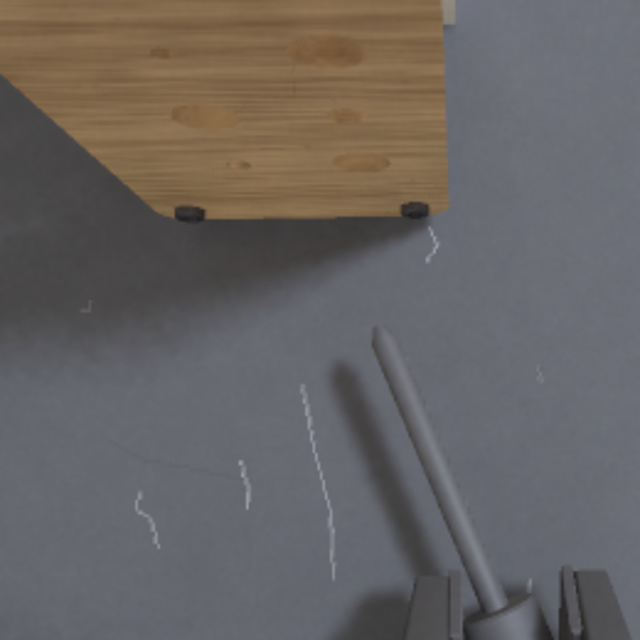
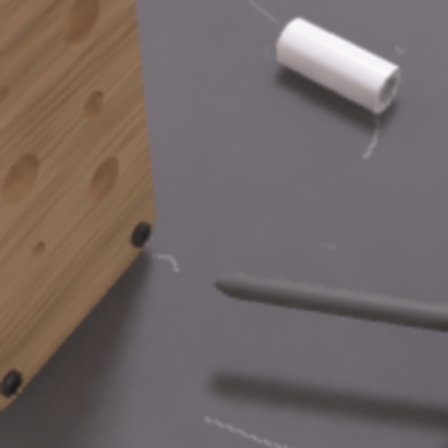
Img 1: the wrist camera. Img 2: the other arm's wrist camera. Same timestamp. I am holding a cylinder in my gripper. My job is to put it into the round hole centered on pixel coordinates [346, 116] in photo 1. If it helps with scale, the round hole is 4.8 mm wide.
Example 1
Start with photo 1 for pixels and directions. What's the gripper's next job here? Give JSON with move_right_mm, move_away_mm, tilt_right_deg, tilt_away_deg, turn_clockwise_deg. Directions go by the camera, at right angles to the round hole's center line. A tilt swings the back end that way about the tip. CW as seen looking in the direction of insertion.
{"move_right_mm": -3.0, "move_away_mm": -29.6, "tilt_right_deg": -20, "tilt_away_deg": 1, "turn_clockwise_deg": 0}
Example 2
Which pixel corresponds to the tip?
(378,326)
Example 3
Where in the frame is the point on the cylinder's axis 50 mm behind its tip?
(500,619)
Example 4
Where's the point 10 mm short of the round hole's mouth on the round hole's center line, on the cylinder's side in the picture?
(350,200)
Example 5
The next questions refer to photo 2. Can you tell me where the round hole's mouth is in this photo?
(93,105)
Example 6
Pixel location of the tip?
(216,281)
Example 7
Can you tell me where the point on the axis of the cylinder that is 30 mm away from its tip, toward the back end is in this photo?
(403,311)
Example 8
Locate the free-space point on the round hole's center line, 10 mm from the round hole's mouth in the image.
(148,131)
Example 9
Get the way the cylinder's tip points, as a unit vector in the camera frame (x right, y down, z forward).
[-0.98, -0.14, 0.17]
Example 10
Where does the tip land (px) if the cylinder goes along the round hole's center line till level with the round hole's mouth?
(112,228)
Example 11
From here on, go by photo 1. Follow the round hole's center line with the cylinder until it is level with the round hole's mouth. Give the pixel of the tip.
(372,191)
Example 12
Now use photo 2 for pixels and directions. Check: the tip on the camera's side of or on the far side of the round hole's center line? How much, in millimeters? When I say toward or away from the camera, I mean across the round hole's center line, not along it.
far side, 25.2 mm
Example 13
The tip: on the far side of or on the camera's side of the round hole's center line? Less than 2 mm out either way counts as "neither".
far side
